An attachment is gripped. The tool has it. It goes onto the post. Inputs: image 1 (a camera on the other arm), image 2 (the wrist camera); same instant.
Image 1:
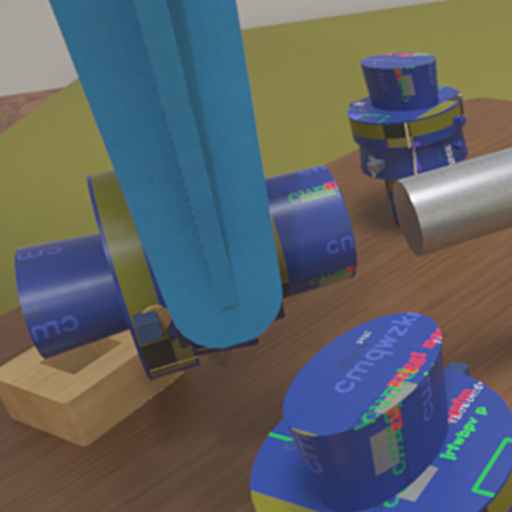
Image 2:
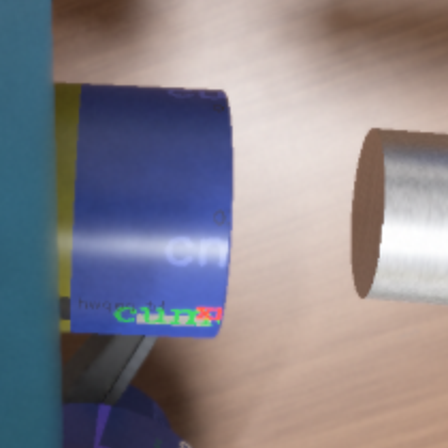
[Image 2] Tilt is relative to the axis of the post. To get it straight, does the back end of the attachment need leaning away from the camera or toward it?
Away from the camera
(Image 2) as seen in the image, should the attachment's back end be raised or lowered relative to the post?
it should be raised.
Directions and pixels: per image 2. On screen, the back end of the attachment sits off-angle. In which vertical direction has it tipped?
Down
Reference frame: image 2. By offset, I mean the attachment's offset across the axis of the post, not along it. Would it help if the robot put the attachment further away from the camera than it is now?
Yes
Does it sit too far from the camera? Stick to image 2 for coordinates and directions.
No.
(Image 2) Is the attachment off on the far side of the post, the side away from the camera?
No
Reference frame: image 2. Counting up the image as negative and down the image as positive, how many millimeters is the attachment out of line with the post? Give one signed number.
+1.3 mm
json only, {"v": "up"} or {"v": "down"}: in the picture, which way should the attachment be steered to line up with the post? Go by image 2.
{"v": "up"}
